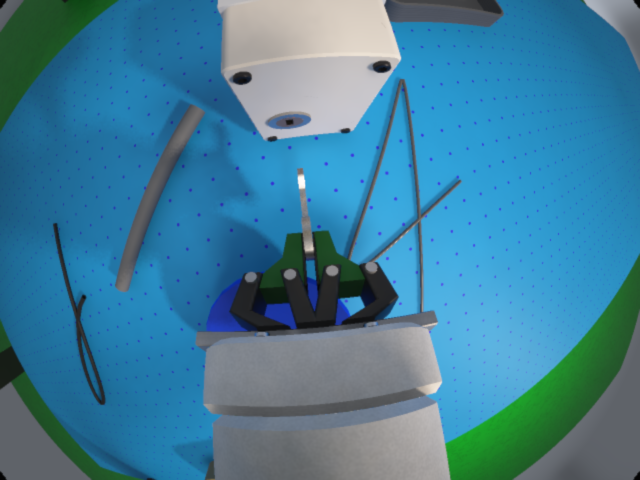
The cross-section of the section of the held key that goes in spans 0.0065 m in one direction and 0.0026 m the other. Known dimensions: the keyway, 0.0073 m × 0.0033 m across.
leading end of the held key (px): x=300, y=168
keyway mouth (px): x=289, y=122
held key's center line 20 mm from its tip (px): x=305, y=213
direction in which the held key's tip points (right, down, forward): [-0.11, -0.98, -0.13]
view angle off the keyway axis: 70 deg
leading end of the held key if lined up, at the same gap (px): x=295, y=169
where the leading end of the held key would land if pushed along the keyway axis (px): x=294, y=122
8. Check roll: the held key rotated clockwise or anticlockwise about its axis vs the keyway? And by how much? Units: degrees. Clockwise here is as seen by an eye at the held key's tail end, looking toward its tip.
Can't tell exactly from this view: probably between 28 deg clockwise and 4 deg anticlockwise. A closer look or another angle would help.
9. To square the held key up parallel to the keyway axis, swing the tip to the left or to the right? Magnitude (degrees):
1 deg left
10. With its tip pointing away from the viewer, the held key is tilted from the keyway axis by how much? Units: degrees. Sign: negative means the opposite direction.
1
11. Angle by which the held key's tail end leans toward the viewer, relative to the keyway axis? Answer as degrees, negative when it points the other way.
1
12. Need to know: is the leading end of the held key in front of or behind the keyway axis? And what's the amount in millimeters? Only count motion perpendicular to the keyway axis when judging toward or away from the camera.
0.6 mm behind
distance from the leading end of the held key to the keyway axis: 2.2 mm
